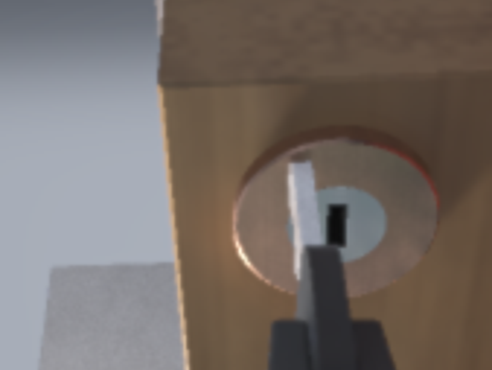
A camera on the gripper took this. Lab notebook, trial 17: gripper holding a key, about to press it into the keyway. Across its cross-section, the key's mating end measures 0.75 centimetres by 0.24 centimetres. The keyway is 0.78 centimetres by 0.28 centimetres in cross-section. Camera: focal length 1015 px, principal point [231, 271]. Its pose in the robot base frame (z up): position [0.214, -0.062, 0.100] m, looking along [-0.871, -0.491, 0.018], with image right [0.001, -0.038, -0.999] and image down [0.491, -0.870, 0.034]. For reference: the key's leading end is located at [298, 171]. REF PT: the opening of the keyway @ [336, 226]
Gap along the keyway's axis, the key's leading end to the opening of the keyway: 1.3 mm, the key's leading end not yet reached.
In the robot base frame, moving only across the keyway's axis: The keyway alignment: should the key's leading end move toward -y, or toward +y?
-y
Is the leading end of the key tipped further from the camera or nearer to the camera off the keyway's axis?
nearer
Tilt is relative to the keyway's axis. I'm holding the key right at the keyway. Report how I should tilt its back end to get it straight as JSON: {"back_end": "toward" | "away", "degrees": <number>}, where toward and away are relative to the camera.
{"back_end": "toward", "degrees": 2}
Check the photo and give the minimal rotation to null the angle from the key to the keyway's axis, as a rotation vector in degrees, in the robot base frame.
[0, -1, 2]
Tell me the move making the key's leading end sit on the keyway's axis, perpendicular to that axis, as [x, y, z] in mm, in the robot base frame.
[-2.3, -10.2, -5.3]
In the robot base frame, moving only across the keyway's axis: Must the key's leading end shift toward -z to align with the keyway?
yes
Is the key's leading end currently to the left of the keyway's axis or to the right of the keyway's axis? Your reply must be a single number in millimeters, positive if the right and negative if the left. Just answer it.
-4.1
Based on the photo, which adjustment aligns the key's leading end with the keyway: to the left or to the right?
right
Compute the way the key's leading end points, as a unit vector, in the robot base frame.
[-0.97, 0.25, 0.02]
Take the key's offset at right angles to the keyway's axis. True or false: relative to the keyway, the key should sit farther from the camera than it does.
True
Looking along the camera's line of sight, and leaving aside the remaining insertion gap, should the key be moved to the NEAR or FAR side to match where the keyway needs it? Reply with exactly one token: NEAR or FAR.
FAR
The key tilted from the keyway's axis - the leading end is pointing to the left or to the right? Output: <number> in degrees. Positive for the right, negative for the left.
-1
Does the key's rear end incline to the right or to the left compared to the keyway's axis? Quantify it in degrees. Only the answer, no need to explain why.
right, 1°
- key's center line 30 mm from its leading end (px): [318, 346]
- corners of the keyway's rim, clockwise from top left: [327, 203], [347, 203], [345, 247], [325, 248]
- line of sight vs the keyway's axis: 40°
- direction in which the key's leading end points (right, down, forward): [-0.03, -0.70, 0.72]
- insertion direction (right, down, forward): [-0.01, -0.67, 0.74]
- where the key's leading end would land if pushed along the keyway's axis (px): [297, 165]
